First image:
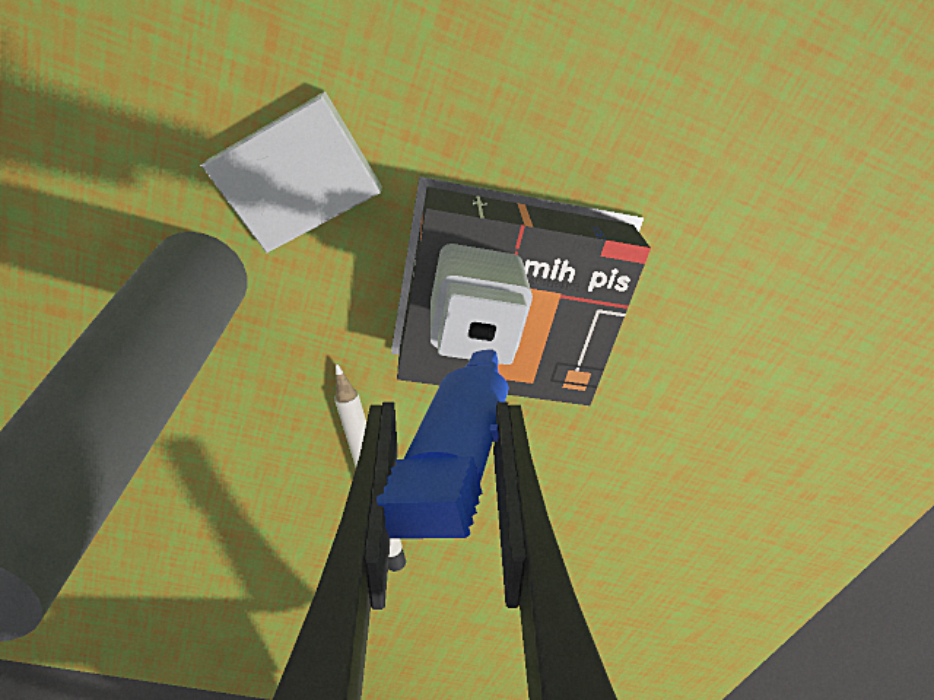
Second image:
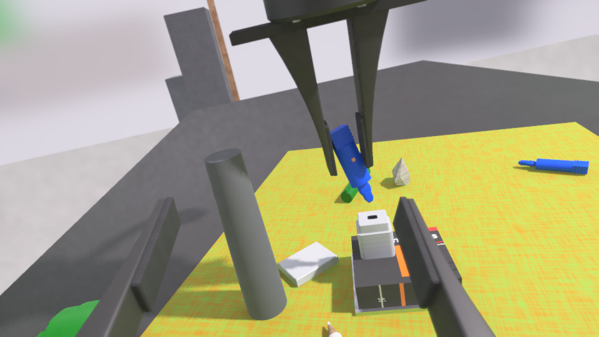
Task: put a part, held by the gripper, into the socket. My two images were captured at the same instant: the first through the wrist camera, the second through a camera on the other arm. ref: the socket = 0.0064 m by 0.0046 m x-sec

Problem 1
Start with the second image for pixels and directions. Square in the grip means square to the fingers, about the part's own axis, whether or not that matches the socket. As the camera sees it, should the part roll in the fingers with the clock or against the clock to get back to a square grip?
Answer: with the clock
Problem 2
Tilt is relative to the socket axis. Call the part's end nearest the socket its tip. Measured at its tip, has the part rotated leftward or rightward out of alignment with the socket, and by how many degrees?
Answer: Rightward, 16°
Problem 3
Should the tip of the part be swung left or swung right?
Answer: It should be swung left.
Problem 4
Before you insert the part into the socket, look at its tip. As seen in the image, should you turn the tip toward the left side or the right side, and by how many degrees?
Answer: The left side, 16 degrees
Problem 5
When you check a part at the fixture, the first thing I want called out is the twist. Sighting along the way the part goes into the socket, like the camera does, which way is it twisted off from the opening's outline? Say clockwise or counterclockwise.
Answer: counterclockwise
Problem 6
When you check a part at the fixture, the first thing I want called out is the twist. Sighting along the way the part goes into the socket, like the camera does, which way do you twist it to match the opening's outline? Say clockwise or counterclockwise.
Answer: clockwise
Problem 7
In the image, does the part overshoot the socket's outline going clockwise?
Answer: No.
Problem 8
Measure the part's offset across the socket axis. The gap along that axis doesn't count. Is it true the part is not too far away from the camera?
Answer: No
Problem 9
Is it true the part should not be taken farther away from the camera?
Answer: Yes
